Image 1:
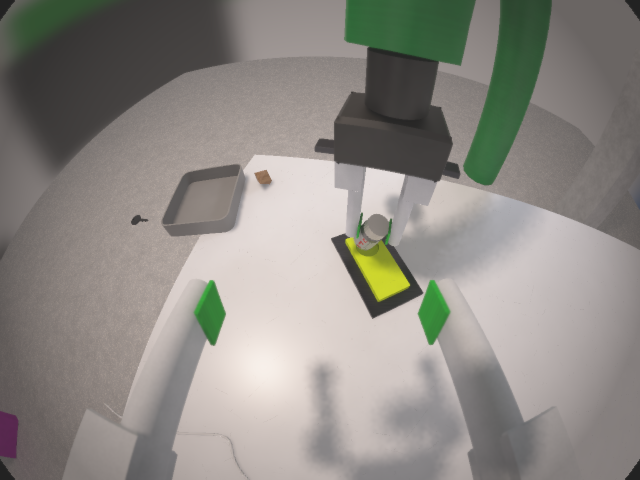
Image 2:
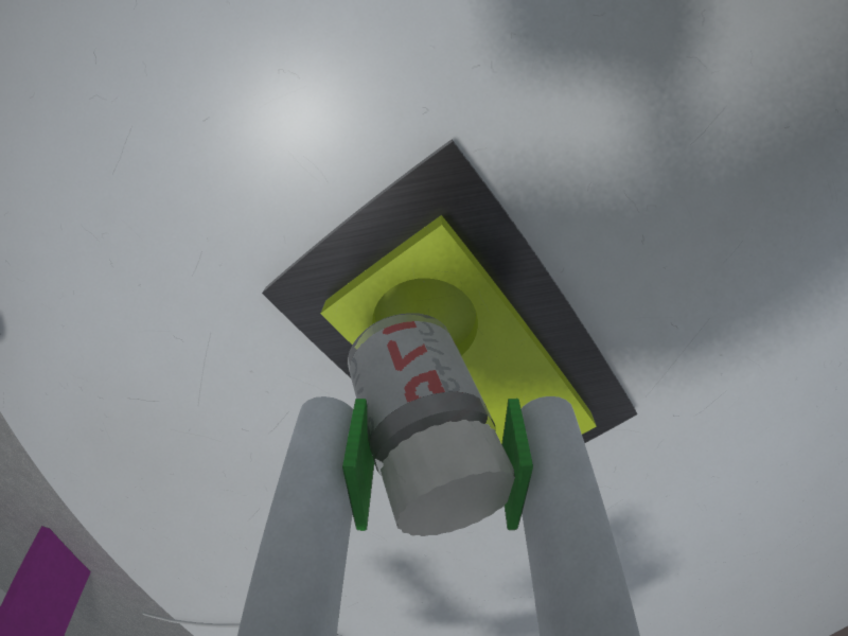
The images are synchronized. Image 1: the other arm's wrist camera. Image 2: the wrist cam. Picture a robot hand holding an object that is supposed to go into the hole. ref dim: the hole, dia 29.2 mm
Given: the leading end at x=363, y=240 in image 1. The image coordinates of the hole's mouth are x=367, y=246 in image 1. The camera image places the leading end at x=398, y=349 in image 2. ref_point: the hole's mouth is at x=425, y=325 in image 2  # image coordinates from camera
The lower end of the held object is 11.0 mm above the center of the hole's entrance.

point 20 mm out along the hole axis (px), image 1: x=369, y=236
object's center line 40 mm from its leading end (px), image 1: x=377, y=226
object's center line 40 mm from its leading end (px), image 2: x=450, y=483
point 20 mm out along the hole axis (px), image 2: x=423, y=370
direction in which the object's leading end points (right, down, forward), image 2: [-0.31, -0.63, 0.71]
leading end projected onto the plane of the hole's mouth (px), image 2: x=400, y=325
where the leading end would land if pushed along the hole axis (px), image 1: x=362, y=245

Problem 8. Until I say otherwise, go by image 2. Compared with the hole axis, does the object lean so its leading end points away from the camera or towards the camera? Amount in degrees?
towards, 9°

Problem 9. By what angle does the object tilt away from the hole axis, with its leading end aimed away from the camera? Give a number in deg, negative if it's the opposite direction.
-9

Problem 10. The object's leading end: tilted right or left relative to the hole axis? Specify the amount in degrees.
left, 19°

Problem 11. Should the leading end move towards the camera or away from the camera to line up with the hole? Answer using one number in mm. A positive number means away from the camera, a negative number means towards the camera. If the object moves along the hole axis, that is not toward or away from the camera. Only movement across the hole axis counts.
-1

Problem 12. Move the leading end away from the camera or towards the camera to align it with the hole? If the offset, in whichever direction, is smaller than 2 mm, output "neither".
neither

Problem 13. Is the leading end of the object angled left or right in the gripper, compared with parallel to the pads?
left

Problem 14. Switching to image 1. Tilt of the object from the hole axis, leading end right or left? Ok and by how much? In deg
left, 18°

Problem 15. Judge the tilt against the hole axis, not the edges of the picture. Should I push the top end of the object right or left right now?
Left
